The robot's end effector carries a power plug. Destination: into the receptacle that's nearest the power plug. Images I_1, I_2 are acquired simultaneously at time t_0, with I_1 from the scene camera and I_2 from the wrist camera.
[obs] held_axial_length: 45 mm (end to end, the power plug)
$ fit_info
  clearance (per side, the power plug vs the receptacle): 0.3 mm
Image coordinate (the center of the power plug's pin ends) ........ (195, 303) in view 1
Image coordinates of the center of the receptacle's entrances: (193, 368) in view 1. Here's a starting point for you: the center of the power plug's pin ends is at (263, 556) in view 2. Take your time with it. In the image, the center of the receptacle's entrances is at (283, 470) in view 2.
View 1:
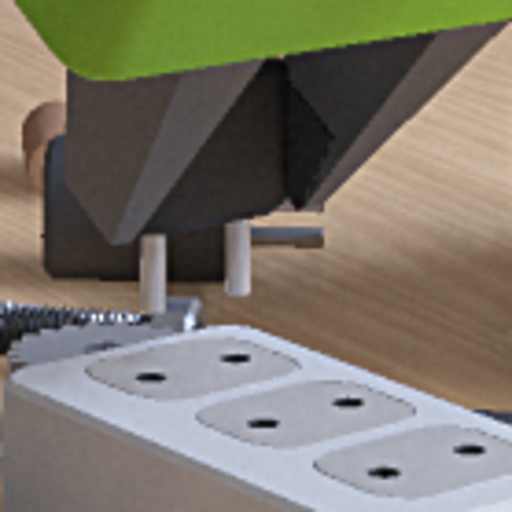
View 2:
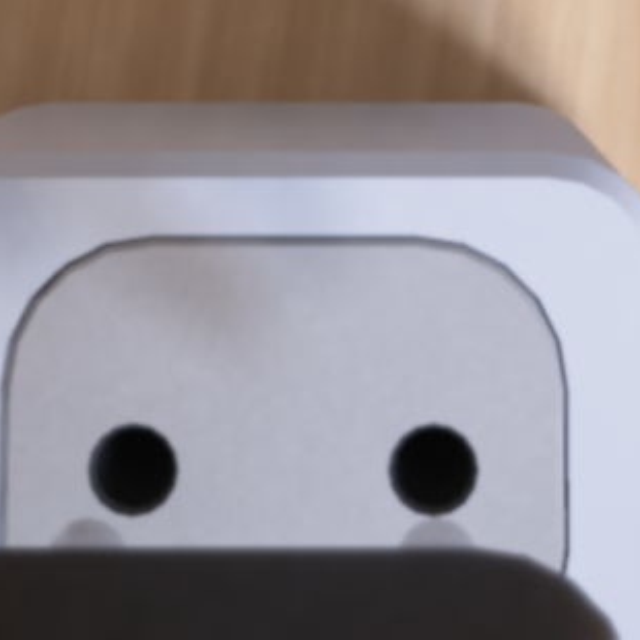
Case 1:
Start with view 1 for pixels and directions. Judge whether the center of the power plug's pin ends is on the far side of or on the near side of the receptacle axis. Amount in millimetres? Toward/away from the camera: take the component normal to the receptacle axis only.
0 mm
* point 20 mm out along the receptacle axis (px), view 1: (194, 262)
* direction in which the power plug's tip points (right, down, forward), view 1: [-0.04, 0.98, 0.22]
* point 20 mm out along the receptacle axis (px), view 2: (244, 616)
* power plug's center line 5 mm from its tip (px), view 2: (252, 597)
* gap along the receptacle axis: 12 mm
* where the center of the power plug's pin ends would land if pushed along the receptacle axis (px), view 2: (284, 473)
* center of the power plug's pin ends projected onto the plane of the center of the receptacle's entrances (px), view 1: (194, 368)
